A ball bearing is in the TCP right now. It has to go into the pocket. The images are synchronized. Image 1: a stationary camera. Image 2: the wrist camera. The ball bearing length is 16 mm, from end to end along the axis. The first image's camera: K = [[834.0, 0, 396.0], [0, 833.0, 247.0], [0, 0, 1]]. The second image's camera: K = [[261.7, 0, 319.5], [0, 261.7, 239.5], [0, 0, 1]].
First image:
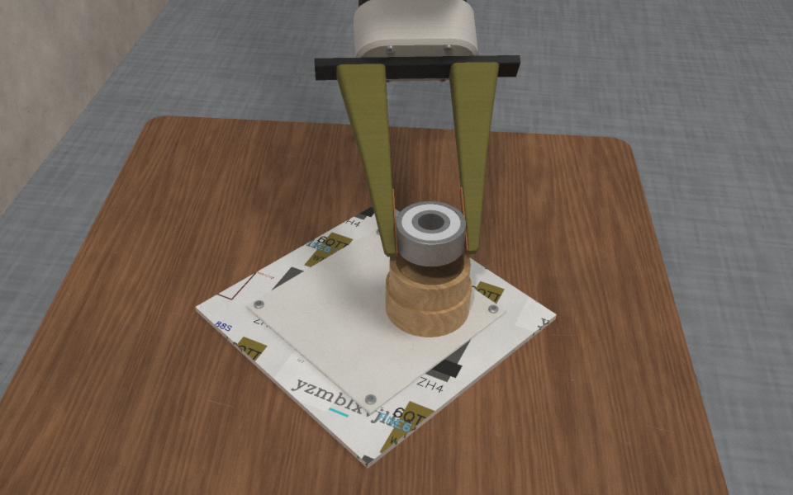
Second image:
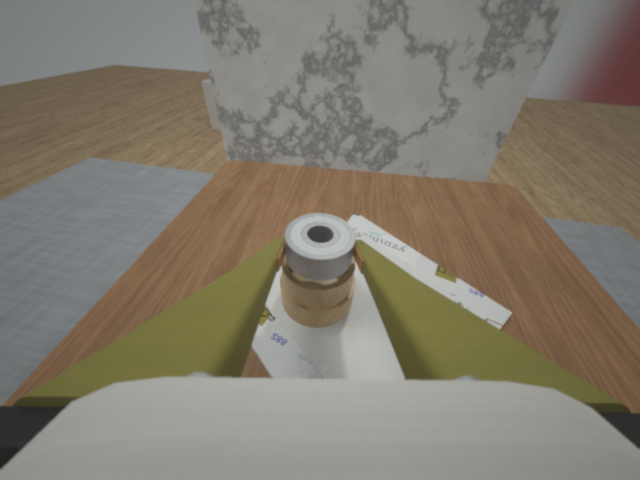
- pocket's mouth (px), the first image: (430, 261)
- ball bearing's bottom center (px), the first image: (430, 244)
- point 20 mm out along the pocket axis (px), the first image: (431, 233)
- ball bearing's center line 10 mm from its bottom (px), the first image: (430, 229)
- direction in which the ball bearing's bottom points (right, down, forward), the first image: [0.00, 0.77, 0.64]
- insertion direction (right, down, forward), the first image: [-0.02, 0.76, 0.65]
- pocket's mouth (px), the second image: (318, 260)
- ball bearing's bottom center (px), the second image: (318, 254)
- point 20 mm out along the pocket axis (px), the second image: (319, 235)
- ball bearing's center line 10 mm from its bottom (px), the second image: (319, 241)
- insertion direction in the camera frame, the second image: [-0.03, 0.75, 0.66]
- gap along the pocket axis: 9 mm
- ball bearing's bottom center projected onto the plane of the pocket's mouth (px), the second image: (318, 265)
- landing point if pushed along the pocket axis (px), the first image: (429, 256)
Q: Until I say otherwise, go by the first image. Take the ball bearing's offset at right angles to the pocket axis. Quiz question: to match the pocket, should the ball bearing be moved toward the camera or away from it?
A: Toward it
